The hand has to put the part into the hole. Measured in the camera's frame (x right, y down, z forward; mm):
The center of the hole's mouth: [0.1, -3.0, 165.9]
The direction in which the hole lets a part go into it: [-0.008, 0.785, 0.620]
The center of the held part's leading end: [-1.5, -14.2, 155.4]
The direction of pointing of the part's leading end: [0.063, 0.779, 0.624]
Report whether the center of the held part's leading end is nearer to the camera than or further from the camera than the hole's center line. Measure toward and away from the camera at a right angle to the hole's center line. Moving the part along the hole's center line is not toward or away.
Nearer

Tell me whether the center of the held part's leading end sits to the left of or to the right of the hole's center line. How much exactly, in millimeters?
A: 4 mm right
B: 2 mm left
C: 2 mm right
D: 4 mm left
B

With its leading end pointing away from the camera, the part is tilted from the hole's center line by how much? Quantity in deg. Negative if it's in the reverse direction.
0

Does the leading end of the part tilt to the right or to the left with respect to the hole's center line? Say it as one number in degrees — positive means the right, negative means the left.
4
